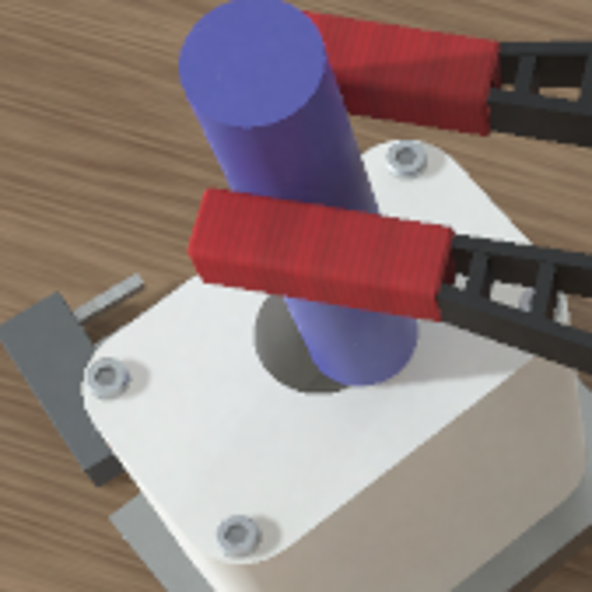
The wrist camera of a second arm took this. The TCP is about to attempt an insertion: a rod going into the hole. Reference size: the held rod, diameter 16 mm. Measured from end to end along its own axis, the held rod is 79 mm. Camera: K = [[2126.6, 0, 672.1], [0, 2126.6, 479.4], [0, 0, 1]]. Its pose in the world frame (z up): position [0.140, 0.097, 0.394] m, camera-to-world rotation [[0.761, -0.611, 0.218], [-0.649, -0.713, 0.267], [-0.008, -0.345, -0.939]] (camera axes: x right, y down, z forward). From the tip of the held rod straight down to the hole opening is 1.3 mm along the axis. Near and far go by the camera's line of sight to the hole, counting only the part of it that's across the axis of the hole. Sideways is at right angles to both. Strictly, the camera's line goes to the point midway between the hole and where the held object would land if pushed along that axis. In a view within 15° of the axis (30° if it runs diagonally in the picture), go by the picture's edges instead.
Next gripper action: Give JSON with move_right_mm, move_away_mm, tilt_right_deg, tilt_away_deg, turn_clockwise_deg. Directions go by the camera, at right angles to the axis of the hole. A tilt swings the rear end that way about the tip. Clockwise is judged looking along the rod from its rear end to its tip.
{"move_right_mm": -5.3, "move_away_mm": 3.4, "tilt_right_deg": 1, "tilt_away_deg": 2, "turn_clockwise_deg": 0}

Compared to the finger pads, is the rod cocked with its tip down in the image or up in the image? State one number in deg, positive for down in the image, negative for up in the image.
-2.7

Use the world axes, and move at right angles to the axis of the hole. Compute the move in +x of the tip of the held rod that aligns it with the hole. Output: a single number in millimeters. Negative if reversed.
-4

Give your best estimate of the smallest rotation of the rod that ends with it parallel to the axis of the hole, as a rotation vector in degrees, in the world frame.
[-1, 2, 0]

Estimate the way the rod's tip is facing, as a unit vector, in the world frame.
[0.03, 0.02, -1.00]

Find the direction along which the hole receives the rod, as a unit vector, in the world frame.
[0.00, 0.00, -1.00]
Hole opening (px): (322, 330)
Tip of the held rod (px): (363, 334)
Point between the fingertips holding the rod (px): (231, 141)
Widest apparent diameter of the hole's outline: 139 px
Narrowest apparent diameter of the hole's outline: 124 px
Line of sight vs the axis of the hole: 26.0°
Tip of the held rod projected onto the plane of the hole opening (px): (364, 338)
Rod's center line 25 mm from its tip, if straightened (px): (336, 258)
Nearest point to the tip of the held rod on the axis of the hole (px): (321, 326)
